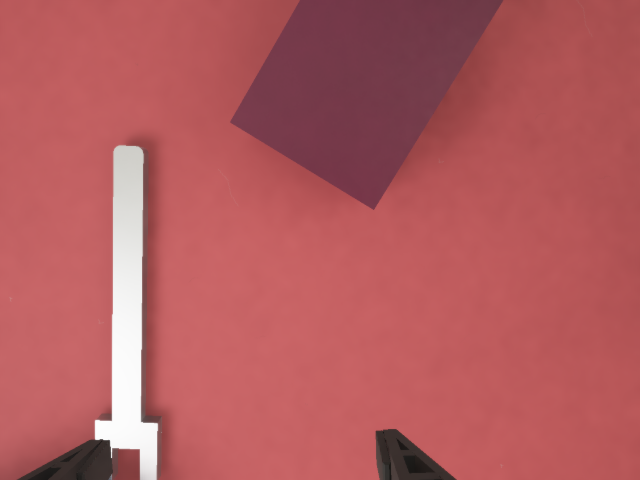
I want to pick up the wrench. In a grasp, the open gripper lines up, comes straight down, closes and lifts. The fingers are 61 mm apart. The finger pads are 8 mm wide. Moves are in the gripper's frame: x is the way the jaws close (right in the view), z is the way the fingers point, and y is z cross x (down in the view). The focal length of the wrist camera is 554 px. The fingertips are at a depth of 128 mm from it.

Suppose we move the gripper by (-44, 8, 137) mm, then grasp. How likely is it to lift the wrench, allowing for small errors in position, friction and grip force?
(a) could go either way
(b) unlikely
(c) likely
b
